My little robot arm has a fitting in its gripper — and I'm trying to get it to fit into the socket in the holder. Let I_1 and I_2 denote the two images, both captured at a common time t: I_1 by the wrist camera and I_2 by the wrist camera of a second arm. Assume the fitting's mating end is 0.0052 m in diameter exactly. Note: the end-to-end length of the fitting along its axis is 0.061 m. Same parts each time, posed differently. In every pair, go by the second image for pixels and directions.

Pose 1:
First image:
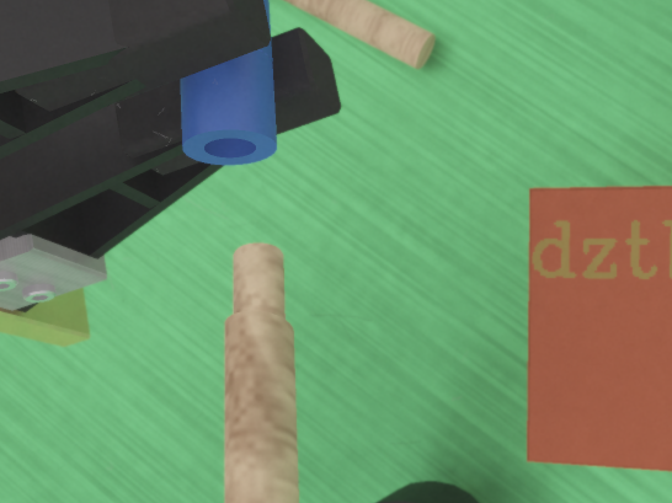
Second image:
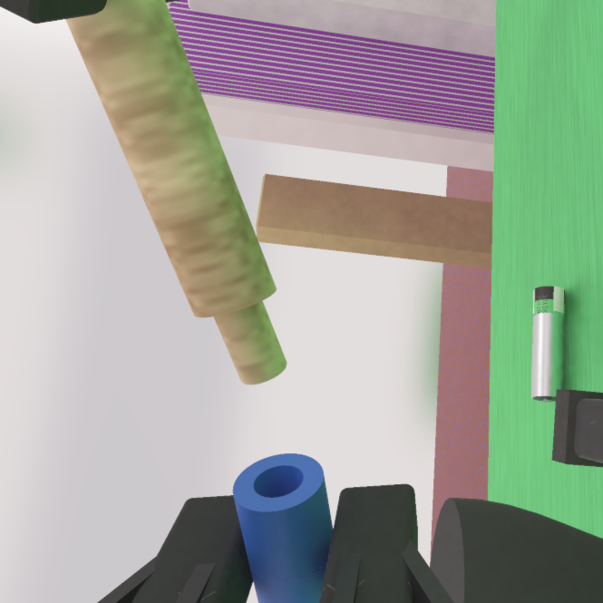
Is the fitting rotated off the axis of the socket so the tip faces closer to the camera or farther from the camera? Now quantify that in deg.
Closer, 7 deg
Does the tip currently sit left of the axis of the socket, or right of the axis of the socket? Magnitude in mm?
Right, 0.8 mm
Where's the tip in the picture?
[264, 372]

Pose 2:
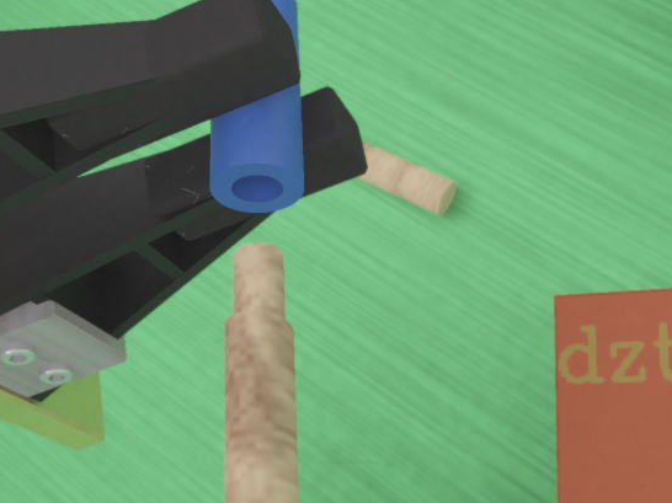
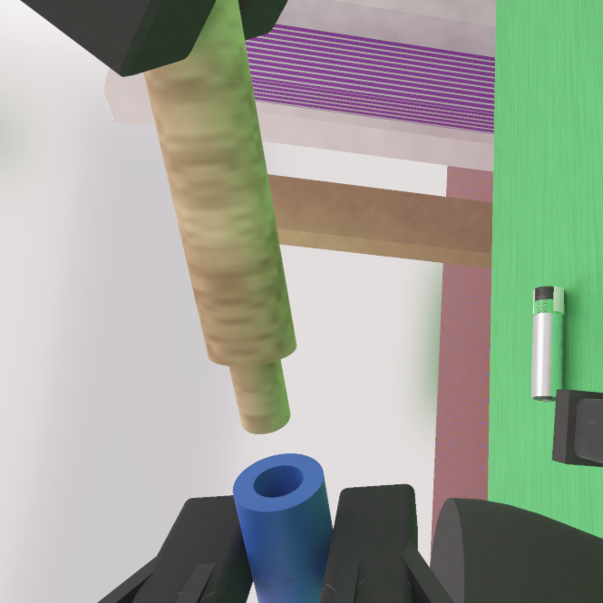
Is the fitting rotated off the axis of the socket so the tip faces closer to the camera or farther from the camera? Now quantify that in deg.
0 deg
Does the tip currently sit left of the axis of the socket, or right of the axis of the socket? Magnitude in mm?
0.0 mm
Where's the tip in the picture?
[266, 420]

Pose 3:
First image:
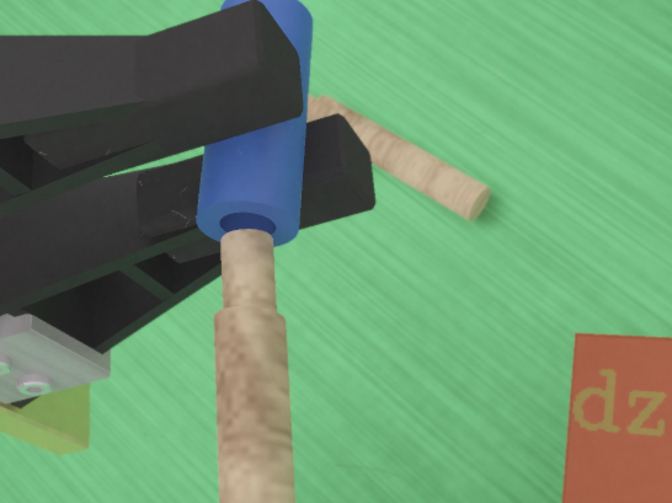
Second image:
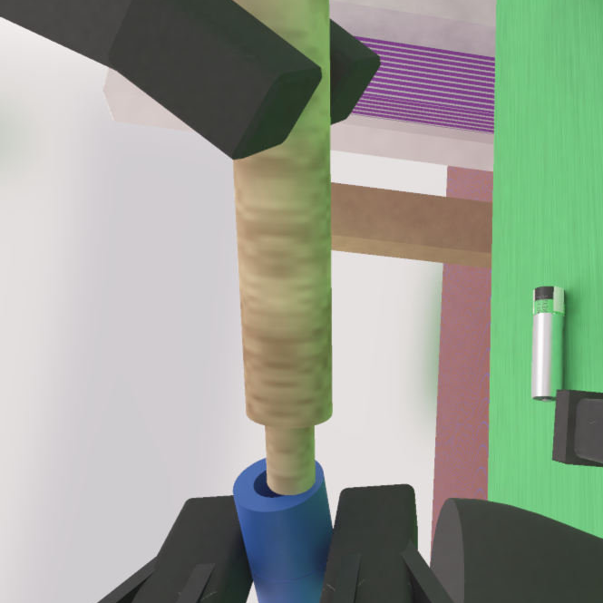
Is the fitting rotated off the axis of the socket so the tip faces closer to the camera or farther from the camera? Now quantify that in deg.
Closer, 2 deg
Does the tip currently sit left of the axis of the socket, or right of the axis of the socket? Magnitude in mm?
Right, 1.4 mm
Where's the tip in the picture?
[291, 481]

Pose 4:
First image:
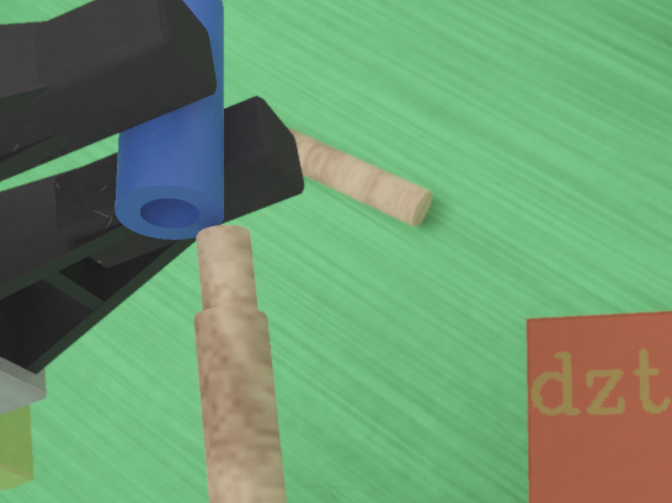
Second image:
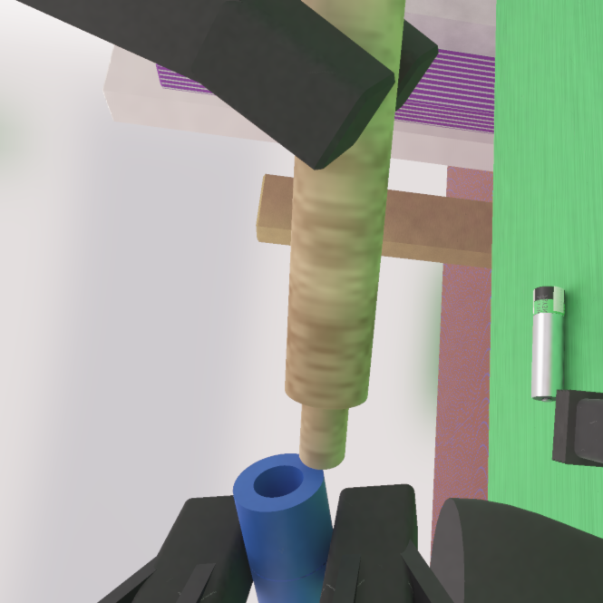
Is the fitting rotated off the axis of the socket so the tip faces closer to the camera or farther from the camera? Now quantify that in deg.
Farther, 3 deg
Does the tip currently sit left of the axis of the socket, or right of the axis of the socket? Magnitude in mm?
Right, 5.2 mm
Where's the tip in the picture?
[322, 456]
